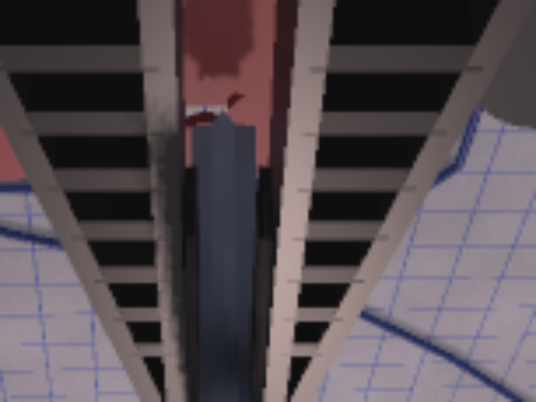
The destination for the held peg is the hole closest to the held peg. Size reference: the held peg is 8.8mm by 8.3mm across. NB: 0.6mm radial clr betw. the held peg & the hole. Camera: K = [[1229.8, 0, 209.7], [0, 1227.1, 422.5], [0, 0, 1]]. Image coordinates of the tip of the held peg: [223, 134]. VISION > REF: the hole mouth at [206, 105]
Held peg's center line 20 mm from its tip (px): [223, 244]
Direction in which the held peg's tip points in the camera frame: [0.00, -0.84, 0.54]
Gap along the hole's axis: 5.2 mm
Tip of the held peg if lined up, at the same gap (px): [208, 132]
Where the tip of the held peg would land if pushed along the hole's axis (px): [220, 106]

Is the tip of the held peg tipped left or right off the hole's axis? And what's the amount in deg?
Right, 3 deg

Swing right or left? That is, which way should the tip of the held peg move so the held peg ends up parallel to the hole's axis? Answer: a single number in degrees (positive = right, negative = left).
-3

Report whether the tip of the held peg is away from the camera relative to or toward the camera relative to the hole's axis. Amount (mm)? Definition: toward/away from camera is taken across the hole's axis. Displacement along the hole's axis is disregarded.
Away, 0.5 mm

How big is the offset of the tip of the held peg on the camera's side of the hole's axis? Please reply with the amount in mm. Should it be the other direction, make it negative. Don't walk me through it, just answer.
-0.5

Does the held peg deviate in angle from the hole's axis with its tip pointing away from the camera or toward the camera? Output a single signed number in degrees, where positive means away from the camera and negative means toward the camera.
+2
